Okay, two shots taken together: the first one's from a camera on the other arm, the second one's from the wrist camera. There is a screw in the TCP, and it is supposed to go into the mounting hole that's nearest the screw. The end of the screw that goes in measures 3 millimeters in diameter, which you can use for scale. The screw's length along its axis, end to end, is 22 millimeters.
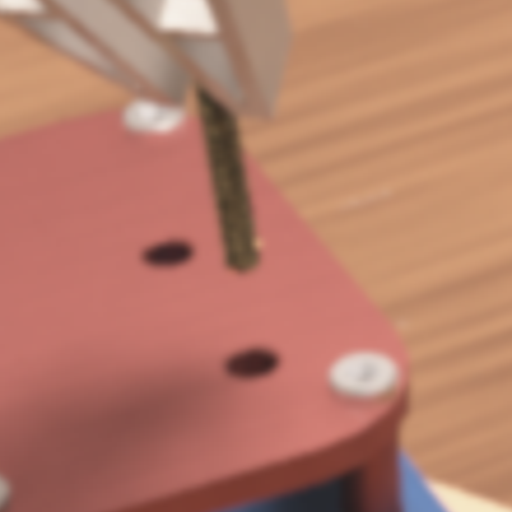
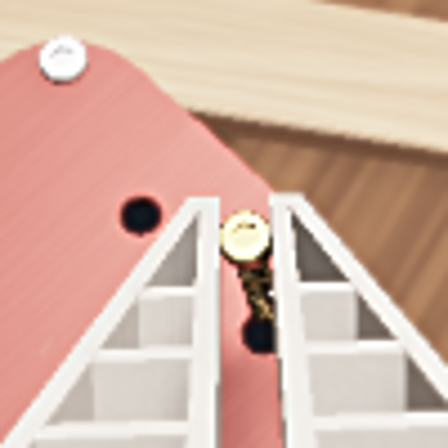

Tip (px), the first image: (243, 264)
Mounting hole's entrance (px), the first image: (251, 361)
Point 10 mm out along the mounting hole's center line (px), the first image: (242, 254)
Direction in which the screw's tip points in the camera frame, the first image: [0.17, 0.78, 0.60]
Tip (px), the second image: (263, 307)
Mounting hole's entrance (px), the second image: (263, 333)
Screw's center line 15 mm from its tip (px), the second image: (250, 259)
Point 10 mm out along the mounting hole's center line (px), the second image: (263, 304)
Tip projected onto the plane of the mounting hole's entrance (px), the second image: (263, 332)
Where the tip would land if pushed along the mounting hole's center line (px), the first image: (251, 361)

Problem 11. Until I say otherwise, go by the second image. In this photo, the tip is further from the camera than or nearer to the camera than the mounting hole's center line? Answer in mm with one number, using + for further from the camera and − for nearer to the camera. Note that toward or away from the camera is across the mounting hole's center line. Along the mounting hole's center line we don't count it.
0.0

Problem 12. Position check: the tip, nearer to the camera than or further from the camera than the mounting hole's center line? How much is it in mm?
0.0 mm

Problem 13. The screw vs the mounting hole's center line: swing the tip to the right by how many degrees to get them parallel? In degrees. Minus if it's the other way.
-4
